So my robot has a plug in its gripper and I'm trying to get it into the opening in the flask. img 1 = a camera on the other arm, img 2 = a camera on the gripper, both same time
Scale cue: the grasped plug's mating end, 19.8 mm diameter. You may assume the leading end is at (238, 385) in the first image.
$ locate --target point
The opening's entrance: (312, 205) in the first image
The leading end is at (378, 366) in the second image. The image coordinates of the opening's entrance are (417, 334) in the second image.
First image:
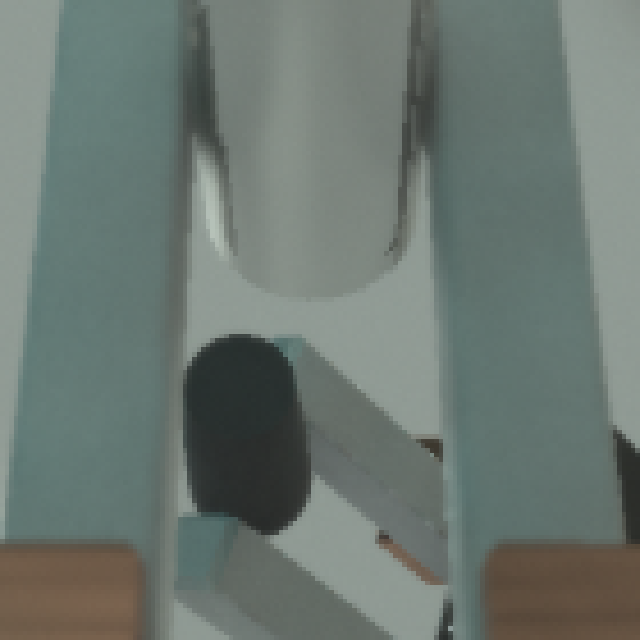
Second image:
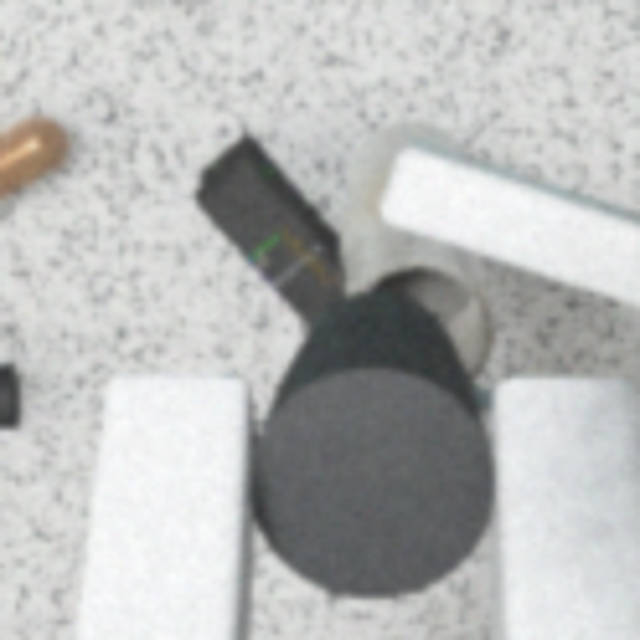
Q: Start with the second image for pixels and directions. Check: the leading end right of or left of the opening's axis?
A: Left
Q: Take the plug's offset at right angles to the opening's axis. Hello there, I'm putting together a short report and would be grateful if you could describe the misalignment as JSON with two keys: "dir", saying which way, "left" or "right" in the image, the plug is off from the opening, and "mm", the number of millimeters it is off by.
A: {"dir": "left", "mm": 5}
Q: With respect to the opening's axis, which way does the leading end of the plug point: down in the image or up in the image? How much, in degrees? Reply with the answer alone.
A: 0°
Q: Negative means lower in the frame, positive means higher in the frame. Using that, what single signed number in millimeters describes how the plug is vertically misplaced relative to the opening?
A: +14 mm
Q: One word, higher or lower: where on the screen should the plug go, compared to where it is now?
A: lower
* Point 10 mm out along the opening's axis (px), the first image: (312, 250)
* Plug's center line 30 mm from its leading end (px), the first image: (248, 461)
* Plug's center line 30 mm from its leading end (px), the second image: (373, 457)
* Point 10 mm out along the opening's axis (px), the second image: (418, 351)
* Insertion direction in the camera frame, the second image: [0.02, -0.32, 0.95]
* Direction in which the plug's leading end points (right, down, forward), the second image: [0.02, -0.32, 0.95]
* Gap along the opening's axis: 0.066 m
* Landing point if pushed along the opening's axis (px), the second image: (384, 242)
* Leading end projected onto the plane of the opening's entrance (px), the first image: (208, 137)
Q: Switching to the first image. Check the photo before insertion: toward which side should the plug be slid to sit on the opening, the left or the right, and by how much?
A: The right, 11 mm
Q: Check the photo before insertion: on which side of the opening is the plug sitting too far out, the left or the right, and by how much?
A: The left, 11 mm
